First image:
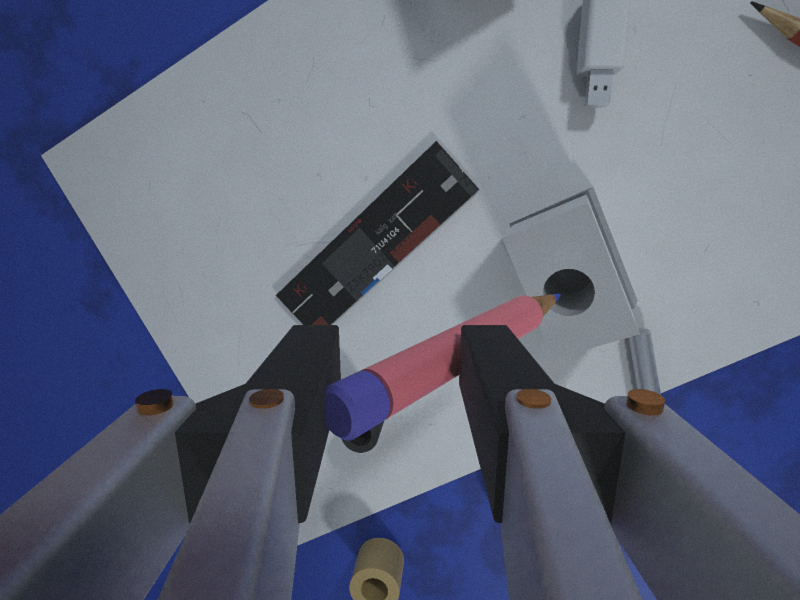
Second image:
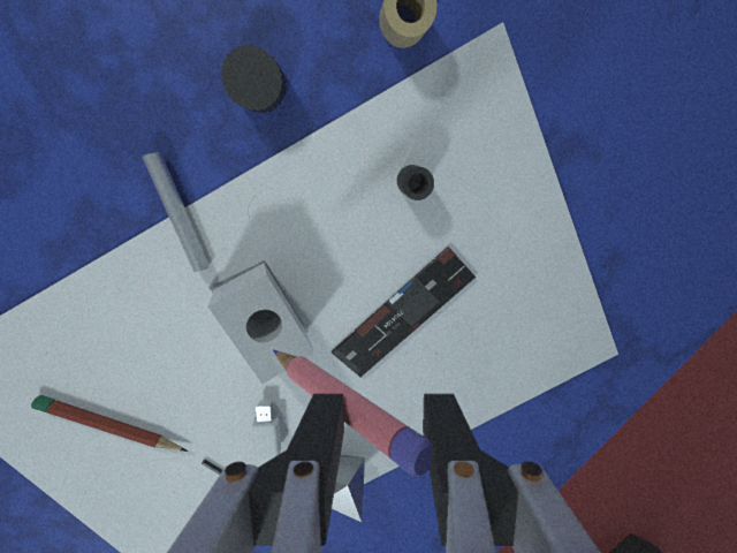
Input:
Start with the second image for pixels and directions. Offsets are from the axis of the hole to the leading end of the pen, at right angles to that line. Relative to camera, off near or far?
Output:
Far

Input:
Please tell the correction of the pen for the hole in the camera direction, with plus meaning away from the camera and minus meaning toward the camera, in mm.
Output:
-4.8 mm

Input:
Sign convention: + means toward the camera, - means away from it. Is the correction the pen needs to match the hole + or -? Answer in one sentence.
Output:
The correction is +.

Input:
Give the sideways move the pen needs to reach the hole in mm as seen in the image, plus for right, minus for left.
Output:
-2.6 mm

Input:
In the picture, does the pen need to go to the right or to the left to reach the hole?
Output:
It needs to go to the left.

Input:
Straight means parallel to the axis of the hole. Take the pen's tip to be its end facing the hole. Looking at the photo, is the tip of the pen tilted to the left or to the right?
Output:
To the left.

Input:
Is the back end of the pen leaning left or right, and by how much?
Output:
Right, 21°
